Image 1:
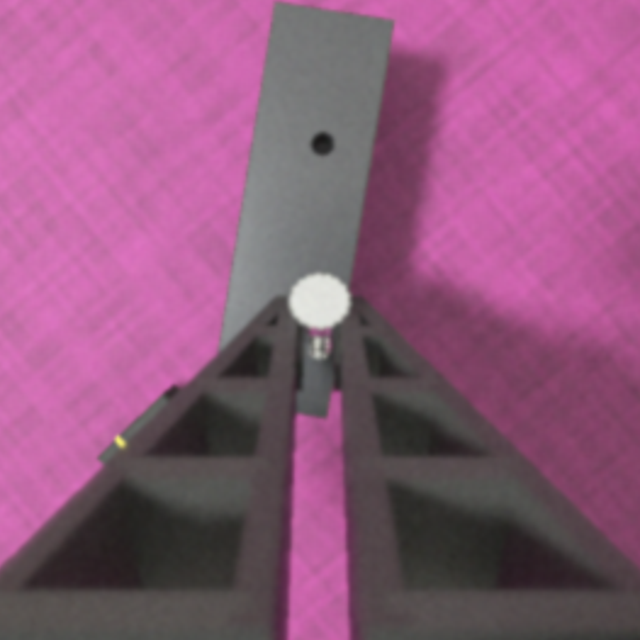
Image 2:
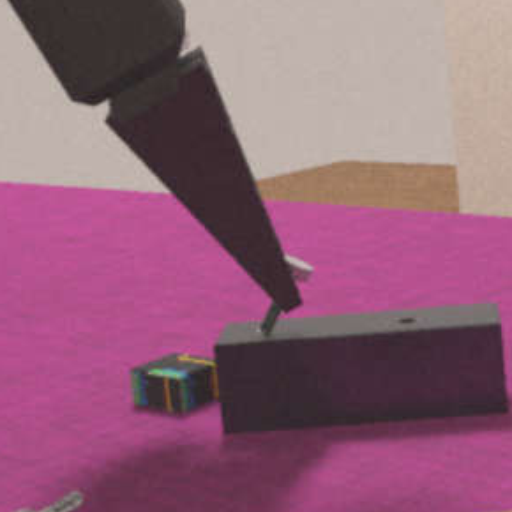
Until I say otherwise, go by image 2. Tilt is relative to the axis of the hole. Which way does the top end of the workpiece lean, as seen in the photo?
Right
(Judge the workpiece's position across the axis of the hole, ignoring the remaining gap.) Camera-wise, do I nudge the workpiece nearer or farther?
farther
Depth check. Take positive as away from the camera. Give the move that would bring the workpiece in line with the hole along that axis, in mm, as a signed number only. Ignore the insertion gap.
+2.5
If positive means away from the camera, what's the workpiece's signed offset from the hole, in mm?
-2.5 mm
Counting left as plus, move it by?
-39.0 mm
